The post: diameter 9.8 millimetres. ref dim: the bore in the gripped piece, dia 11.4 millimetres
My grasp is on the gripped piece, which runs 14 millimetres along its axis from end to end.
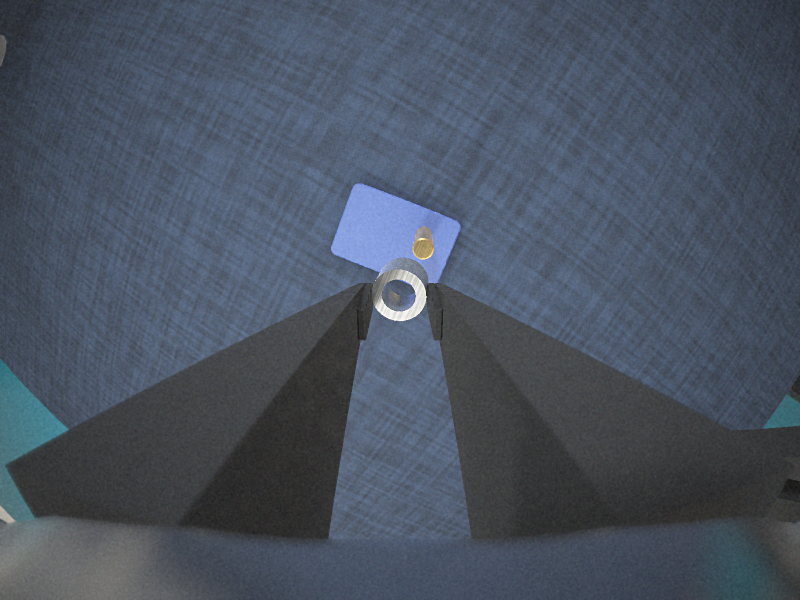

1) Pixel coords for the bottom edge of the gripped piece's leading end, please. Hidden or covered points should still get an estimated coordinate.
(403, 304)

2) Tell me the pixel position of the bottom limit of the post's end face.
(422, 258)

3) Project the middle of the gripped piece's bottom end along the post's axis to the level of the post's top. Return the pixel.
(408, 262)

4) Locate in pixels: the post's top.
(423, 249)

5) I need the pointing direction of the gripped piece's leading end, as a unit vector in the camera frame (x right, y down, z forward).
[0.12, -0.37, 0.92]

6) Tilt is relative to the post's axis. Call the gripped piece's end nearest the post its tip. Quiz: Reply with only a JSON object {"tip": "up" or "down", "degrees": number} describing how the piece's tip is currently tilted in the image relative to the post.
{"tip": "up", "degrees": 6}

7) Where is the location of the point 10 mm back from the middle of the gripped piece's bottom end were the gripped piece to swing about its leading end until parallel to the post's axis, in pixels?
(401, 288)

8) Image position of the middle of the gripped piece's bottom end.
(403, 281)

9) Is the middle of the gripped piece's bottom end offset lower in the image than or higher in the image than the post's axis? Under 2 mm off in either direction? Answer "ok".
Lower

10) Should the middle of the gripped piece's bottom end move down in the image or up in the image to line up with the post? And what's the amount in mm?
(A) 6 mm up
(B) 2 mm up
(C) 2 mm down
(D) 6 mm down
A

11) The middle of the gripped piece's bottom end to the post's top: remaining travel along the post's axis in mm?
Hard to tell from nearly end-on: about 33 to 51 mm. A side view would settle it.
